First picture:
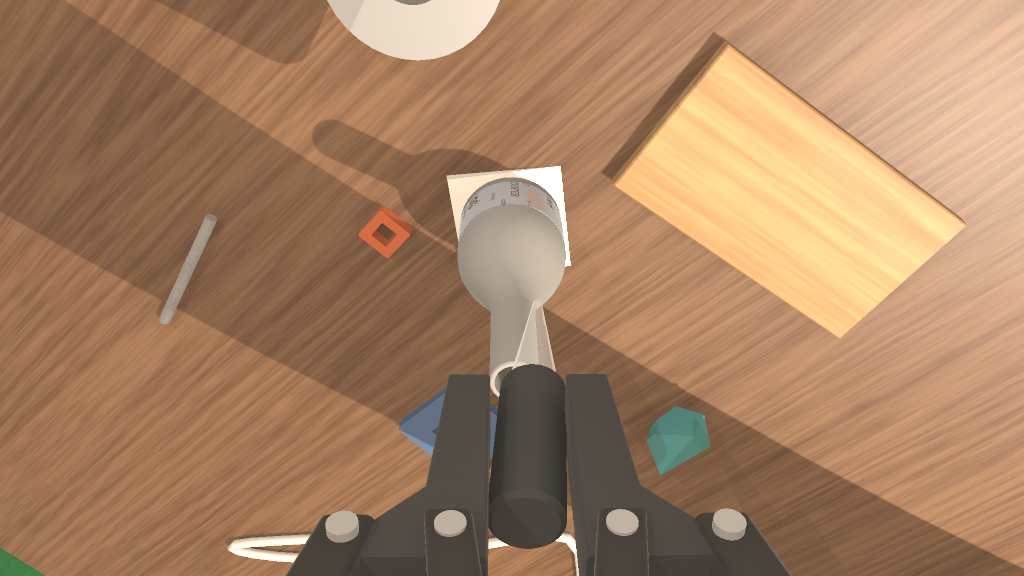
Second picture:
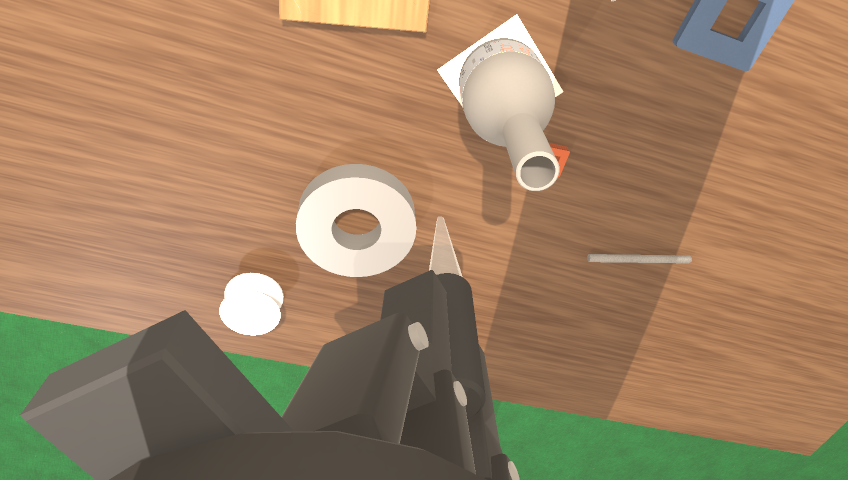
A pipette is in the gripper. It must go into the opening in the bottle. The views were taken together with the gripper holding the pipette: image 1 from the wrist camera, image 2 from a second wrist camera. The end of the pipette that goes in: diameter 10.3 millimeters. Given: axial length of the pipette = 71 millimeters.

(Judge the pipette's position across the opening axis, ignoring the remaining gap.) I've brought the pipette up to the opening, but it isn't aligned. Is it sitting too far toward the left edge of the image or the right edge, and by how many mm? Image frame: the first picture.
The right edge, 7 mm
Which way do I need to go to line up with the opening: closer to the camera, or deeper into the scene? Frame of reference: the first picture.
Deeper into the scene.
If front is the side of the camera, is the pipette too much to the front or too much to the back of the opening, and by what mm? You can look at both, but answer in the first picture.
Too much to the front, 31 mm.
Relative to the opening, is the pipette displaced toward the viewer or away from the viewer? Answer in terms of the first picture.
Toward the viewer
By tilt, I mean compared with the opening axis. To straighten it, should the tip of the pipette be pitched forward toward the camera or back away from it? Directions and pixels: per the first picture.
The tip should be pitched forward toward the camera.
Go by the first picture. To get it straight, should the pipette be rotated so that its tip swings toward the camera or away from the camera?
Toward the camera
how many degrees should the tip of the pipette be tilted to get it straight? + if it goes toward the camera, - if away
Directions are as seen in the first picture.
+2°
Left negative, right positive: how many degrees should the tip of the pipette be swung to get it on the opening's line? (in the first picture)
-4°
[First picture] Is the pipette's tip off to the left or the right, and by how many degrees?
The right, 4°
